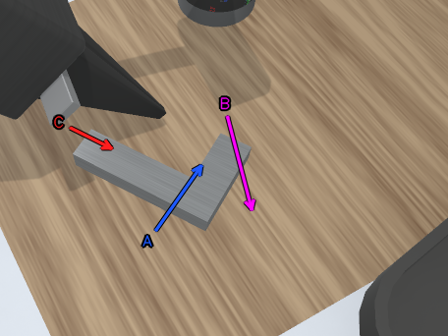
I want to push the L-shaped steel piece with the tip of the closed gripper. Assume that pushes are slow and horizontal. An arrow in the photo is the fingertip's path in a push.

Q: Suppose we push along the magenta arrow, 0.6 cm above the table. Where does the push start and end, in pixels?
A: From [227, 116] to [251, 209]

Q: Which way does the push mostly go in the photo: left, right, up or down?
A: down

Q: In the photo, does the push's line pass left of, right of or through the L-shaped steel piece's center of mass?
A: Right of it

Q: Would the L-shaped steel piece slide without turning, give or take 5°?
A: No.
